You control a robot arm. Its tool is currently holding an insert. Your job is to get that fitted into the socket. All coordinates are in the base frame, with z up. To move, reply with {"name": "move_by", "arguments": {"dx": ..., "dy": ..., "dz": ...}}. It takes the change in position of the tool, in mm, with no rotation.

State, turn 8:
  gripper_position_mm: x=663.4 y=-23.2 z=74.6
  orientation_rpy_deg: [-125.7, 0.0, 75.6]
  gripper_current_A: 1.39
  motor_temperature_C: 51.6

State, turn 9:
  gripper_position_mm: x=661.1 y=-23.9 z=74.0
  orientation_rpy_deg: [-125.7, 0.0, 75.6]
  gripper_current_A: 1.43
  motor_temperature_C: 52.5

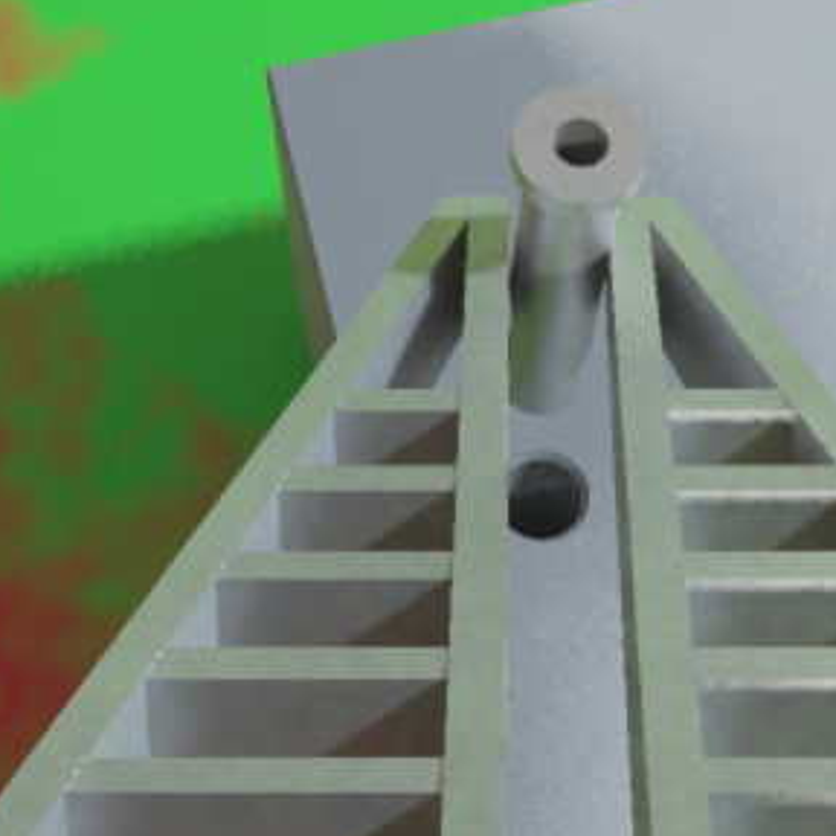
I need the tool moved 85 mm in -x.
{"name": "move_by", "arguments": {"dx": -85.0, "dy": 0.0, "dz": 0.0}}
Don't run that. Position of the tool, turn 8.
x=663.4 y=-23.2 z=74.6
